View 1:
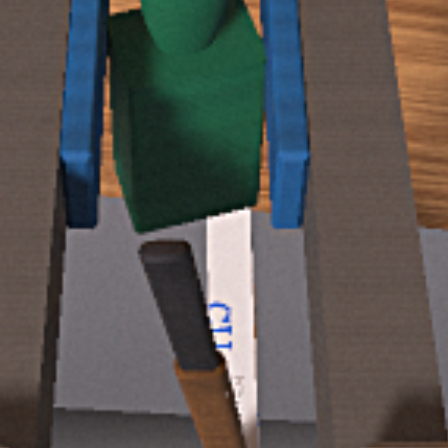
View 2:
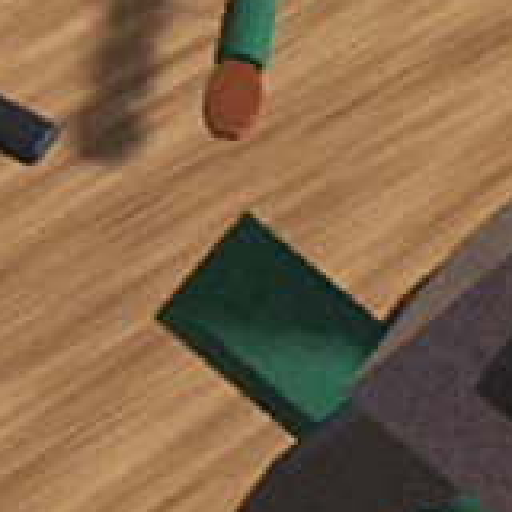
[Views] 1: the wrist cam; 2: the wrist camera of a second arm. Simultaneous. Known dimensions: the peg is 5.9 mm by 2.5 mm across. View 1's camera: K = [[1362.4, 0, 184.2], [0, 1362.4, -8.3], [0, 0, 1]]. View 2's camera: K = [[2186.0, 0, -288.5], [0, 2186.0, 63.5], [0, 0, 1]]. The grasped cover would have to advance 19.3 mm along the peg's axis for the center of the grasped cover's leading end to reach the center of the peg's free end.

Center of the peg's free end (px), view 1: (164, 249)
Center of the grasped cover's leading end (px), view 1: (185, 185)
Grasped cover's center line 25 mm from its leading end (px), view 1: (185, 8)
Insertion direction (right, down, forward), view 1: [0.09, 0.49, 0.87]
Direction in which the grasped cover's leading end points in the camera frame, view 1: [0.00, 0.70, 0.72]
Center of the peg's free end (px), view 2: (47, 148)
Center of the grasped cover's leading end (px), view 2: (198, 264)
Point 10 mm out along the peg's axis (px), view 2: (133, 193)
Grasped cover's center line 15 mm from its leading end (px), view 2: (320, 366)
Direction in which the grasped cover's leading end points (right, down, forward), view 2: [-0.74, -0.64, 0.21]
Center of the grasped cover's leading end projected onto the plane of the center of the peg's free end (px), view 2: (27, 172)
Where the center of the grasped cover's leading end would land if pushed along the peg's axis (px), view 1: (200, 250)

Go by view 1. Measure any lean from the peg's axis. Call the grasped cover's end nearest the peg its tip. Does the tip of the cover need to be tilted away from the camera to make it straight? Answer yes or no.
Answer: yes

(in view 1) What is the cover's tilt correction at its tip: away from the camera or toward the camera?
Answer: The tip needs 13° away from the camera.

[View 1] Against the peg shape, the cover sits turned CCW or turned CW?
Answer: CCW

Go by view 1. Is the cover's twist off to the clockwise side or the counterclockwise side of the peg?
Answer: counterclockwise

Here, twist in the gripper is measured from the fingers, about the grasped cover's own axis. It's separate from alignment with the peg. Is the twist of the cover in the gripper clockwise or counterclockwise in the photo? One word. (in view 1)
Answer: counterclockwise

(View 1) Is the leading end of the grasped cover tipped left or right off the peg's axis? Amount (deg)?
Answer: Left, 8°

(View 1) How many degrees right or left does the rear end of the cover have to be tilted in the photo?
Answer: 8° left.

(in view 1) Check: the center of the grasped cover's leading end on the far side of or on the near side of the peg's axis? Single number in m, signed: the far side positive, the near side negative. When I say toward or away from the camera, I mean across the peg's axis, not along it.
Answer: -0.0012

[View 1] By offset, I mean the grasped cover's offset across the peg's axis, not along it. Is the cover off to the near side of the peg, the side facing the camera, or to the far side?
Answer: near

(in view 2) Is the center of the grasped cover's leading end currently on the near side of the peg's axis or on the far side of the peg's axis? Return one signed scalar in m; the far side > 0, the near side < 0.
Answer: -0.0024

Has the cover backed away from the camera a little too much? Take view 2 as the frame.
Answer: No

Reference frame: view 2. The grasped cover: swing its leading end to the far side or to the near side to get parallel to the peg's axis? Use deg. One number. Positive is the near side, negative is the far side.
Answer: -9

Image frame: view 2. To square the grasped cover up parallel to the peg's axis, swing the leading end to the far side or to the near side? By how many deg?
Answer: Far side, 9°
